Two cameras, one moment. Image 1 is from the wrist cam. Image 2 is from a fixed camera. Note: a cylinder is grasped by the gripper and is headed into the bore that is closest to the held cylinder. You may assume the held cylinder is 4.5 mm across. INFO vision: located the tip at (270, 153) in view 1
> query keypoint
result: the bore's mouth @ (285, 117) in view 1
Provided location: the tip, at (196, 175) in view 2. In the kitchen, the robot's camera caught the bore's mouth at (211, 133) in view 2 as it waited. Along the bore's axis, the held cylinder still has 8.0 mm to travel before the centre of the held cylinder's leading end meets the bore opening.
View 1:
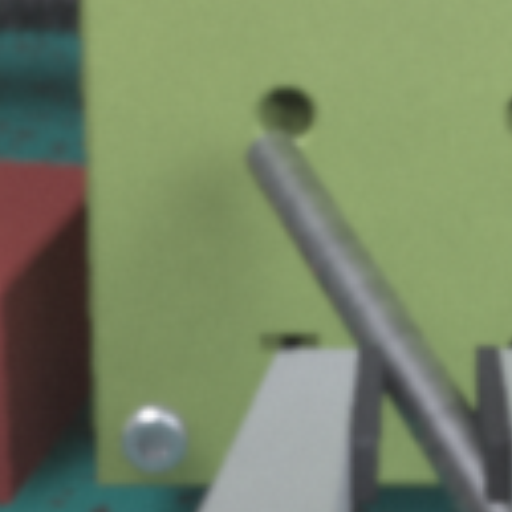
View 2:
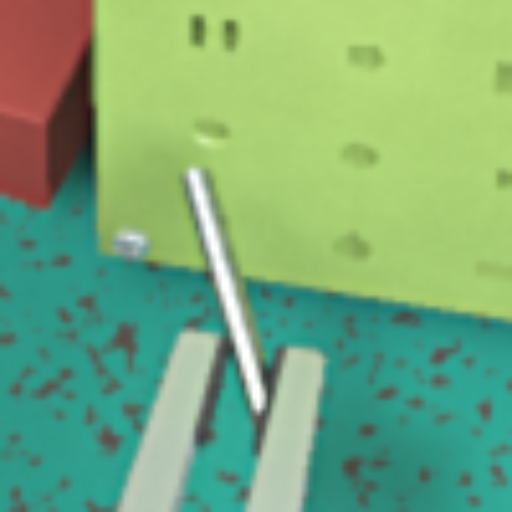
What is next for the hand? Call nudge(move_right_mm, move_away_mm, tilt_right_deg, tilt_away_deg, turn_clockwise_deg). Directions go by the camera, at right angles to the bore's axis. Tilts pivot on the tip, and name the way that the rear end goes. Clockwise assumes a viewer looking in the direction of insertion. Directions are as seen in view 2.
nudge(0.6, -0.3, -28, -14, 0)
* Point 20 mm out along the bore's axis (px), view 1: (266, 210)
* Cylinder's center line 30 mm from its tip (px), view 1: (432, 406)
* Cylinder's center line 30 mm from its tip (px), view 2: (251, 366)
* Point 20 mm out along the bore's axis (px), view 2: (185, 240)
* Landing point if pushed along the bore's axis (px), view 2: (206, 133)
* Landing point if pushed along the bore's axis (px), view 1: (277, 119)

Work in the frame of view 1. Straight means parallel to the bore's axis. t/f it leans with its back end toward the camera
false
